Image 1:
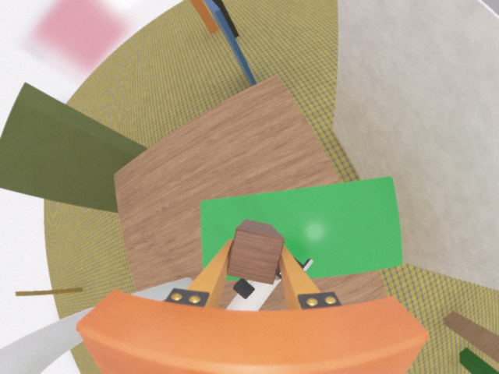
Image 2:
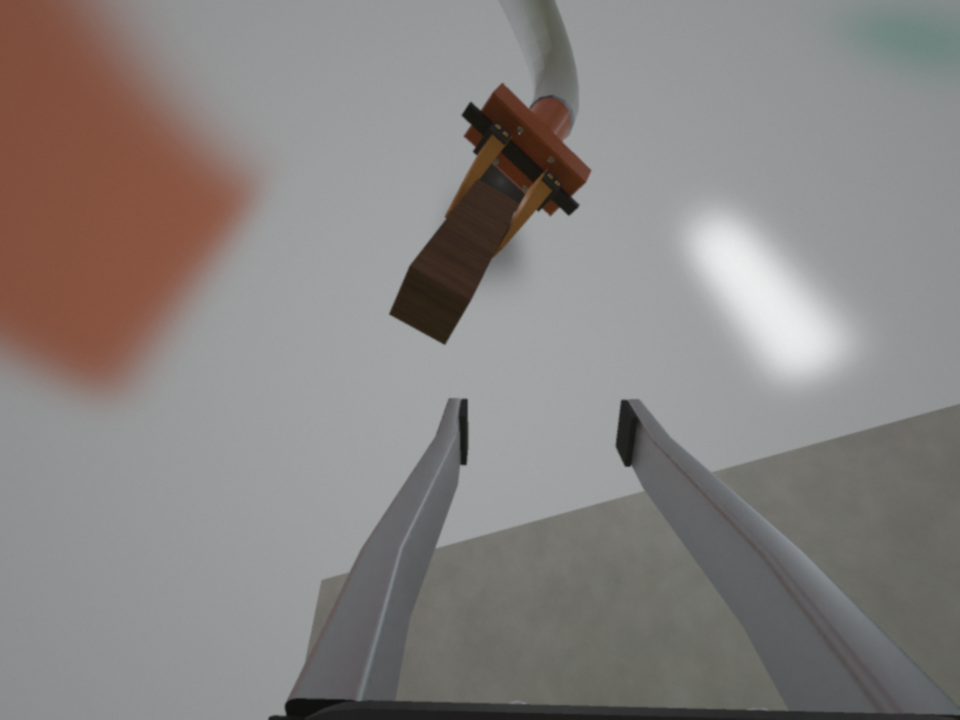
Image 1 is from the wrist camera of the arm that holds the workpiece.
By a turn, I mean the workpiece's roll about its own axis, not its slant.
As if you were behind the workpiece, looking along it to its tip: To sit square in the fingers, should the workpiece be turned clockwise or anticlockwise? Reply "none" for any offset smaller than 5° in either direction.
anticlockwise
